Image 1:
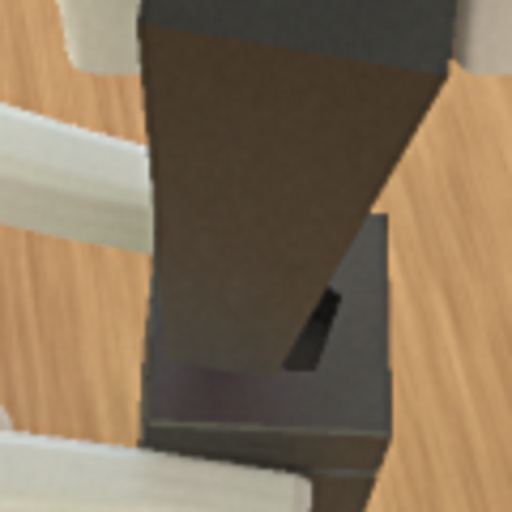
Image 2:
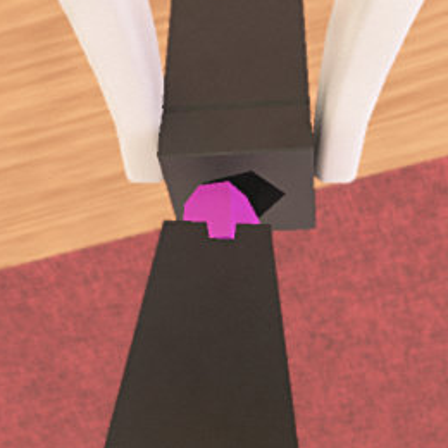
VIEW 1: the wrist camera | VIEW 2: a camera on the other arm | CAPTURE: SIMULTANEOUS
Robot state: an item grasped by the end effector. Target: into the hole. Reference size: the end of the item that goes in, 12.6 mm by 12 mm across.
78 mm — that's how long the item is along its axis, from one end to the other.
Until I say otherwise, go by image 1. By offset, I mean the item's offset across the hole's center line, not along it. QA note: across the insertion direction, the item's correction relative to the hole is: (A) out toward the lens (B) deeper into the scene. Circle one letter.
B
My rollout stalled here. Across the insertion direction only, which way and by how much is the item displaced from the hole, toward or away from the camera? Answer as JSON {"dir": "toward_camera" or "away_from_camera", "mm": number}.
{"dir": "toward_camera", "mm": 3.9}
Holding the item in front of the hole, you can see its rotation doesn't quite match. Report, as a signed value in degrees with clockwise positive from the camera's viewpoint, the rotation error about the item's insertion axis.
+7 degrees
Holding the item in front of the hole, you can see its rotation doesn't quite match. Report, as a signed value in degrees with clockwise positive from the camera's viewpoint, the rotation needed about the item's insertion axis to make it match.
-7 degrees
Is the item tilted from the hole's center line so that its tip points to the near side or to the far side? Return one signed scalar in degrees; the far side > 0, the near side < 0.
2
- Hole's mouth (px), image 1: (272, 313)
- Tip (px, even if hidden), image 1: (225, 325)
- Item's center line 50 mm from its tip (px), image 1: (279, 67)
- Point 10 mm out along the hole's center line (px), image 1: (281, 268)
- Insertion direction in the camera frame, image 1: [-0.11, 0.57, 0.81]
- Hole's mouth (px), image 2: (241, 196)
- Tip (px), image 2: (219, 195)
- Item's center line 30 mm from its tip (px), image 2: (208, 369)
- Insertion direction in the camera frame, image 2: [0.01, -0.78, 0.62]
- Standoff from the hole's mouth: 0.30 cm
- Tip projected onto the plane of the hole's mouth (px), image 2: (220, 180)
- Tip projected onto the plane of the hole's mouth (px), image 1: (223, 338)
